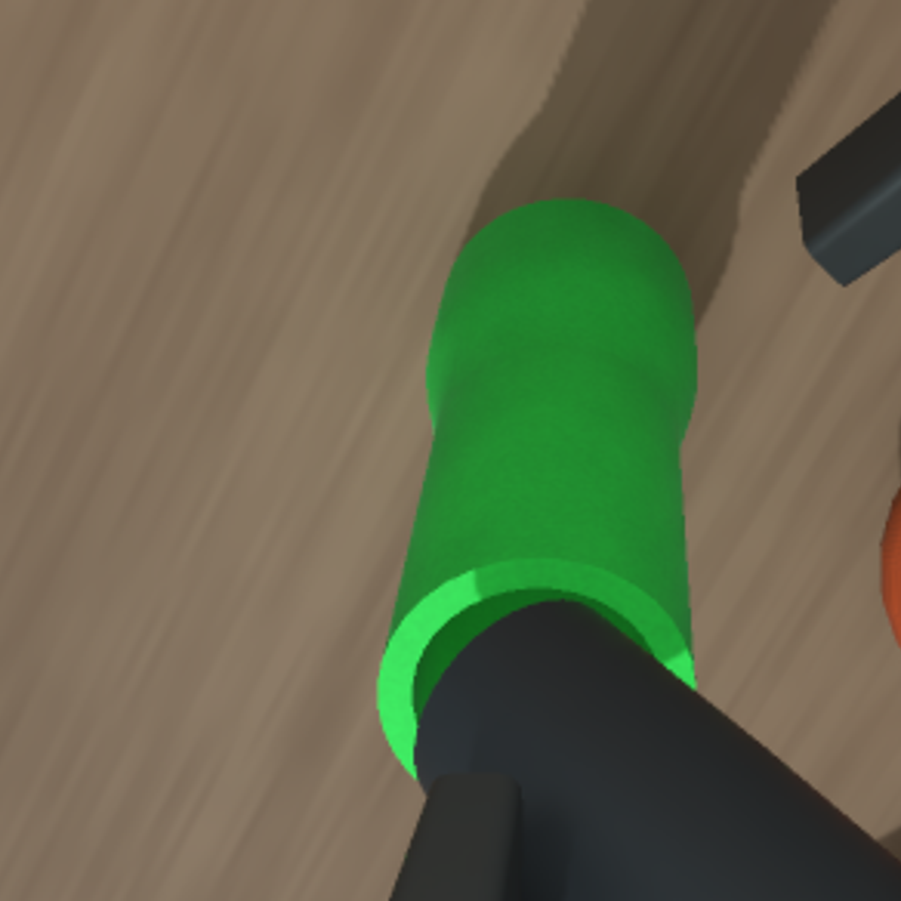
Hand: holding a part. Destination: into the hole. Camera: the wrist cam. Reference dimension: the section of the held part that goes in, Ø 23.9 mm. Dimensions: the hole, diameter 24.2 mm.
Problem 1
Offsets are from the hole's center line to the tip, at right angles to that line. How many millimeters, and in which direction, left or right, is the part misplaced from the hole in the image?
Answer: 1.5 mm, left
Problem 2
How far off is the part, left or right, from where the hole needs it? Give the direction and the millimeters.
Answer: 1.5 mm left
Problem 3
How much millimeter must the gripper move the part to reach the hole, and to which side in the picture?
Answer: 1.5 mm to the right
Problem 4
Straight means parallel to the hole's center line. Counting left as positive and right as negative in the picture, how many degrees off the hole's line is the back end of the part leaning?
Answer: -35°
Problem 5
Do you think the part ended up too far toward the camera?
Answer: Yes
